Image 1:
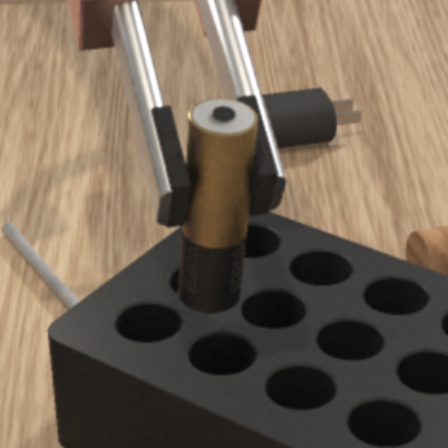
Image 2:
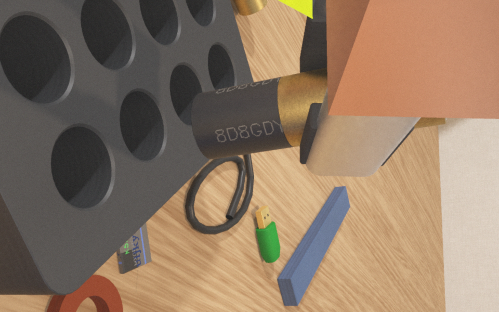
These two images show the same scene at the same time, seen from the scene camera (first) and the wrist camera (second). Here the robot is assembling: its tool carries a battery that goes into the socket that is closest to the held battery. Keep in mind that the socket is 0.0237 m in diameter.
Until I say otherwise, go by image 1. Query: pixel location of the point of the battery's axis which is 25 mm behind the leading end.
[213, 234]
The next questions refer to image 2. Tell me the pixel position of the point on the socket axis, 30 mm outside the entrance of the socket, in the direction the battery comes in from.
[221, 112]
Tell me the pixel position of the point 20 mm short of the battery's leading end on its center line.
[265, 115]
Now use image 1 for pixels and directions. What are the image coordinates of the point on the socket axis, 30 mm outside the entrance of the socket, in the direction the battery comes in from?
[221, 281]
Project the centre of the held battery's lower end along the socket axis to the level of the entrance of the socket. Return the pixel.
[209, 353]
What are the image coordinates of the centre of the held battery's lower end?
[209, 294]
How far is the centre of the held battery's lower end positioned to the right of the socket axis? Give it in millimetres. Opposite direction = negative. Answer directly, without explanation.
-4
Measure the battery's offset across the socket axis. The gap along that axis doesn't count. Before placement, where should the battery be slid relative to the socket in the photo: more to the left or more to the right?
It should be slid more to the right.
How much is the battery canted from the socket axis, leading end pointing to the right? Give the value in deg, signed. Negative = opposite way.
-4
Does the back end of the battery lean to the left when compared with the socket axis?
no
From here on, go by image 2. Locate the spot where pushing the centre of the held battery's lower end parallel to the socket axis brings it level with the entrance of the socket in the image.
[142, 136]
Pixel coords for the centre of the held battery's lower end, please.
[206, 126]
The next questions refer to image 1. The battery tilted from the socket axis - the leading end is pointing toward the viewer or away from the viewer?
away
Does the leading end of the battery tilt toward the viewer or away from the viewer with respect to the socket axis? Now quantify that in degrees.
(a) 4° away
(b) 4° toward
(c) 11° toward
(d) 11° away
a
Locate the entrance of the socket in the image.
[222, 352]
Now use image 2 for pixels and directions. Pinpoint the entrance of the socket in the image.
[144, 125]
